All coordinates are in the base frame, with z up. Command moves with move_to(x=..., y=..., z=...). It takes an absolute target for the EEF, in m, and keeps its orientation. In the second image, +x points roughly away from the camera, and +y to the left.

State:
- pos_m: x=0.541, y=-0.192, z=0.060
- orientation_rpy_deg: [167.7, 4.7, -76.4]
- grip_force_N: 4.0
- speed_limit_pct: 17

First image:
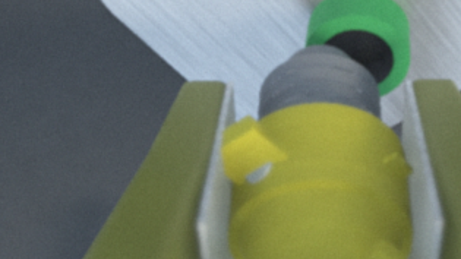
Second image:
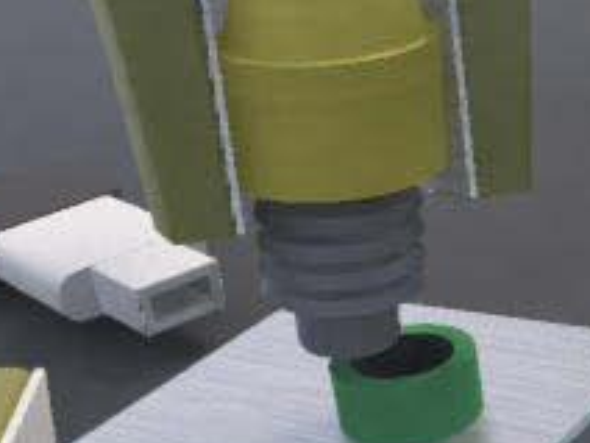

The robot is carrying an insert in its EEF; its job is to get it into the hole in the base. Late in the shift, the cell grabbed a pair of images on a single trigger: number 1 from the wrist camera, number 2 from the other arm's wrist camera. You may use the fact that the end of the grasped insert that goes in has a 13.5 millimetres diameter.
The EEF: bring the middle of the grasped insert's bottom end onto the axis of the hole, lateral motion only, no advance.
move_to(x=0.543, y=-0.198, z=0.060)
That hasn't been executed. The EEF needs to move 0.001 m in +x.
move_to(x=0.542, y=-0.192, z=0.060)
